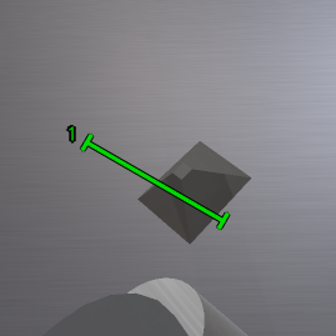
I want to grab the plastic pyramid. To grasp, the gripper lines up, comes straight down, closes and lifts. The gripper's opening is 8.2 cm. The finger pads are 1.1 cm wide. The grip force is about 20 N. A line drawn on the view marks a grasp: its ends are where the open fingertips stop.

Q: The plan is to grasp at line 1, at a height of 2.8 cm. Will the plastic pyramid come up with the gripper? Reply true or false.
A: false
